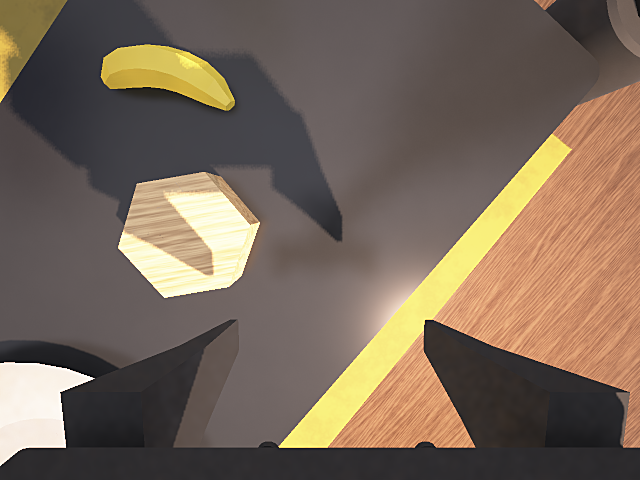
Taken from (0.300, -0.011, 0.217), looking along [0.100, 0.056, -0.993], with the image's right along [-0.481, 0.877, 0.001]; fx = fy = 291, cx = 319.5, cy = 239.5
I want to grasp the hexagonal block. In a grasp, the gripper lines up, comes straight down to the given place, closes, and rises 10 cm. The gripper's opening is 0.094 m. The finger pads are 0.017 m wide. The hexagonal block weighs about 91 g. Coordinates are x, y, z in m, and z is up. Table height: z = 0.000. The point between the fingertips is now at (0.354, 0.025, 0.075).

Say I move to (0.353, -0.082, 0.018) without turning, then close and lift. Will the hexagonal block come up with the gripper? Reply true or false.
true

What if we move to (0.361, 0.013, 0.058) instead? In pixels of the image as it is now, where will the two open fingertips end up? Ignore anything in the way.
(222, 322) and (387, 322)

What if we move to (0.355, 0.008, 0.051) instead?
(223, 303) and (382, 303)

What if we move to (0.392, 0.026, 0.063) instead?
(215, 381) and (382, 381)
